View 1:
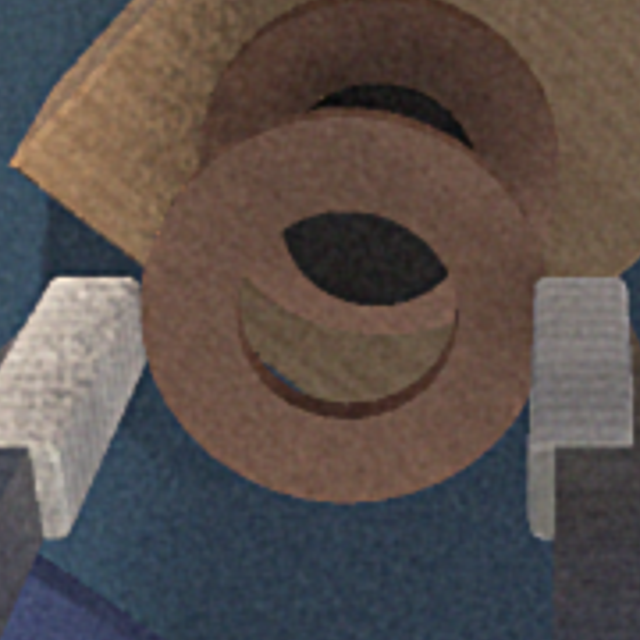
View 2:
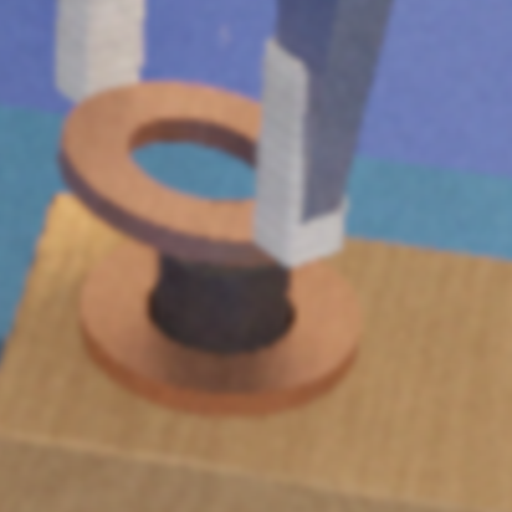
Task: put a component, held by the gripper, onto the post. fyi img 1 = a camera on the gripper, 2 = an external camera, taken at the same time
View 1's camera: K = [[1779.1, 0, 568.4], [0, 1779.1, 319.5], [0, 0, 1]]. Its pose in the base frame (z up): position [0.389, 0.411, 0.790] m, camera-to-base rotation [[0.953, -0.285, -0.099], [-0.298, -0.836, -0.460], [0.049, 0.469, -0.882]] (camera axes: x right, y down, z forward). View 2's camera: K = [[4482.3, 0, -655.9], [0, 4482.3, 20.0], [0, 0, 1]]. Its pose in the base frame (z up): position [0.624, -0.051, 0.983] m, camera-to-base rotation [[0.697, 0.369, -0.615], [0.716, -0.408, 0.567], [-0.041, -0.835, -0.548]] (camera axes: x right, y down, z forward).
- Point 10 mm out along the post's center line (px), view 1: x=369, y=271
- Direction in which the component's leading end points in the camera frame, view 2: [-0.12, 0.84, 0.52]
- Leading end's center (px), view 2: x=196, y=185
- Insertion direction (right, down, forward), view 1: [-0.05, -0.47, 0.88]
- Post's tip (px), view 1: x=374, y=224
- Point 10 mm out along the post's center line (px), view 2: x=231, y=174
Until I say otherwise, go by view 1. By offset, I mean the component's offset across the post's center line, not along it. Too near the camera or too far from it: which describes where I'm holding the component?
Too far from it.
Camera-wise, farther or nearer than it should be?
Farther
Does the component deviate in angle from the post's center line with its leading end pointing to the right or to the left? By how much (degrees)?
1° left
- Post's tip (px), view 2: x=226, y=237
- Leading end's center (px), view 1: x=348, y=302
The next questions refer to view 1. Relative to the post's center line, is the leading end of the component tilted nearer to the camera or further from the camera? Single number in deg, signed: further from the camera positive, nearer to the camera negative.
9
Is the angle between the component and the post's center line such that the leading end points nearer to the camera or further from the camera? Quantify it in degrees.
9° further
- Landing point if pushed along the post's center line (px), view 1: x=354, y=261
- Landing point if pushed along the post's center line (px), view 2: x=191, y=238
